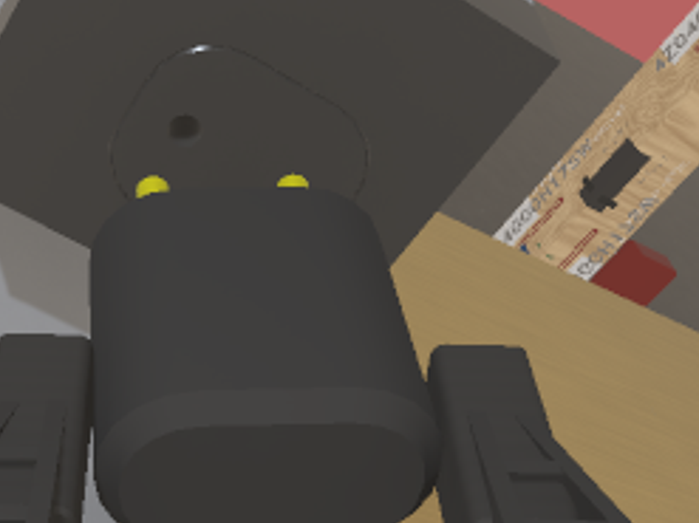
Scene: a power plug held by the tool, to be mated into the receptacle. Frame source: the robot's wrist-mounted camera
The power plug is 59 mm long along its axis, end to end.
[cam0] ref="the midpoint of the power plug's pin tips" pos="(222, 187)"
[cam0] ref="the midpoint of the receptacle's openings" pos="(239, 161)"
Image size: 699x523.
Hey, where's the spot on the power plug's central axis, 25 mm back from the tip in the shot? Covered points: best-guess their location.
(240, 295)
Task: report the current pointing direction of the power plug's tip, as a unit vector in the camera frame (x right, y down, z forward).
[-0.05, -0.66, 0.75]
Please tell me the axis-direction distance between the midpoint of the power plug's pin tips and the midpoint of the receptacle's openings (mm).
17.3 mm
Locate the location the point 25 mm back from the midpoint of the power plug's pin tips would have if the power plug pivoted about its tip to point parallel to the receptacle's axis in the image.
(225, 288)
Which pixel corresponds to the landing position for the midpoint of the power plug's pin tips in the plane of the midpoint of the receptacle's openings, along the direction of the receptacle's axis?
(220, 129)
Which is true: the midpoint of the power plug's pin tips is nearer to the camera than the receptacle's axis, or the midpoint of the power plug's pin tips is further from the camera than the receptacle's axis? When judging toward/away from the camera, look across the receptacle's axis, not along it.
Nearer
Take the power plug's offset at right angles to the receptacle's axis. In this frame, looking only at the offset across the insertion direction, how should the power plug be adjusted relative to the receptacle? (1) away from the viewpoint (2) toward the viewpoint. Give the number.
1
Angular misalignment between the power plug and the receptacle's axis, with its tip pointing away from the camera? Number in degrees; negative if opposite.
-3
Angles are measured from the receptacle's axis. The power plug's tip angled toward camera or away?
toward
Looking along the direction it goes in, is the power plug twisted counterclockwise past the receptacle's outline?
Yes.
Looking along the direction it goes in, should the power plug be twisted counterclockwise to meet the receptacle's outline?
No.
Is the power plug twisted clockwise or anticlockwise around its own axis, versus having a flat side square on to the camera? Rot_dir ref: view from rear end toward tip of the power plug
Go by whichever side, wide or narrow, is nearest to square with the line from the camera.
Clockwise
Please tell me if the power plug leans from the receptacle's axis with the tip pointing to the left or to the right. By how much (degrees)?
Left, 4°
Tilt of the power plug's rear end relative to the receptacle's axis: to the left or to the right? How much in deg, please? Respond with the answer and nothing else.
Right, 4°
